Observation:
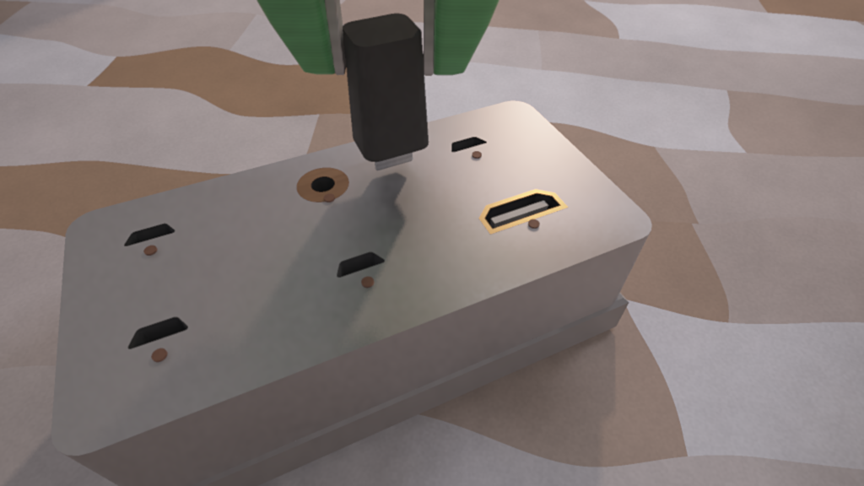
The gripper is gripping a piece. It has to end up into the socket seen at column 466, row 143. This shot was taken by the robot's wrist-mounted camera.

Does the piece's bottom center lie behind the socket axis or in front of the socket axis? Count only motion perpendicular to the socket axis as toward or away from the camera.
in front
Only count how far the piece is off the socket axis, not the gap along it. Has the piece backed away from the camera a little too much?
No
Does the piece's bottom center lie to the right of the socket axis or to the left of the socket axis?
left
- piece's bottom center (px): (392, 162)
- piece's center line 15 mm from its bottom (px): (386, 92)
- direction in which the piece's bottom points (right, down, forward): [0.00, 0.67, 0.75]
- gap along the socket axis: 2 mm
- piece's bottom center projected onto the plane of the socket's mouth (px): (392, 169)
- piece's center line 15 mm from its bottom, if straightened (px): (386, 92)
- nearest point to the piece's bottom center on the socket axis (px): (467, 136)
